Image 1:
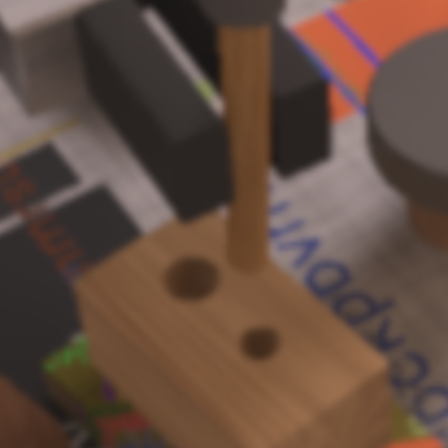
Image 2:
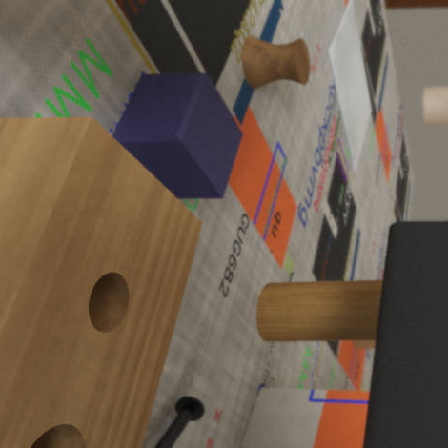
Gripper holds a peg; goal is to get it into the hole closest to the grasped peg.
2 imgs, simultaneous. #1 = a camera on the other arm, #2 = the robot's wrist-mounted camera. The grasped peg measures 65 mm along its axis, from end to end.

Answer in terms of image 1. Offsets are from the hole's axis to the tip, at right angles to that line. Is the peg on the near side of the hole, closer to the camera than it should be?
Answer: No
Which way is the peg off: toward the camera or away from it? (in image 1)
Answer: Away from the camera, 0.8 mm.
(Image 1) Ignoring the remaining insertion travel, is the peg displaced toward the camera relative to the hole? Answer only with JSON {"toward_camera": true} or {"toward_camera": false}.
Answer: {"toward_camera": false}
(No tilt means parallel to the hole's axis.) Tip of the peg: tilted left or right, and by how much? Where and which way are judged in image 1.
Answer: Left by 4°
